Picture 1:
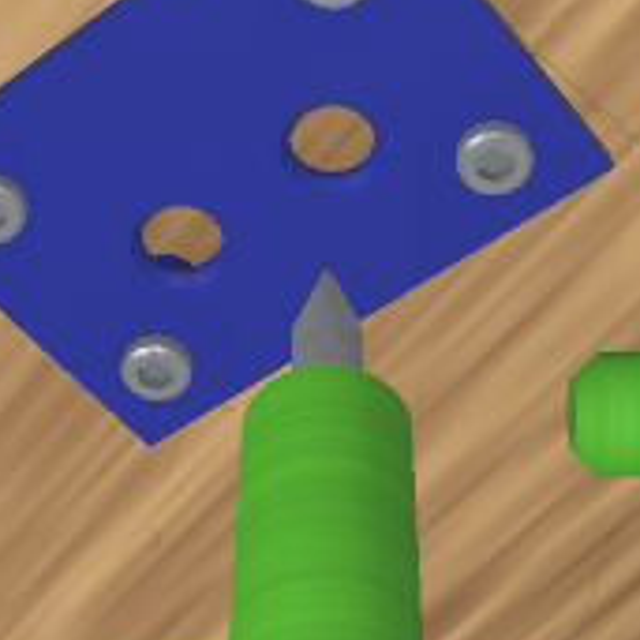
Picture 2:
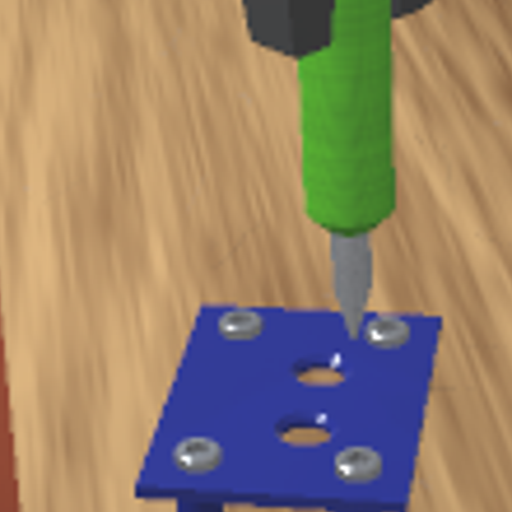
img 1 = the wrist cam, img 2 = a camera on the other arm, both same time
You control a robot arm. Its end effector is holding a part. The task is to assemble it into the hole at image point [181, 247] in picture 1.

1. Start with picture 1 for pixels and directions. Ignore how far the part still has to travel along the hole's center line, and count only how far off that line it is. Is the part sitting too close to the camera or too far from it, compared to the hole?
Too close
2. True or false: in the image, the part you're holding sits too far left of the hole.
False
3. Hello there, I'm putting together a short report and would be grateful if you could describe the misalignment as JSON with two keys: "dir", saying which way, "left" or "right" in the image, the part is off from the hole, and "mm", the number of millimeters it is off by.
{"dir": "right", "mm": 9}
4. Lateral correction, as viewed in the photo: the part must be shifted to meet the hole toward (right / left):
Left
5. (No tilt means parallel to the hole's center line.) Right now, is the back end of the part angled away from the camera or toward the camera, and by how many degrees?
Toward the camera, 1.8 degrees
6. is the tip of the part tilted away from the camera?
yes
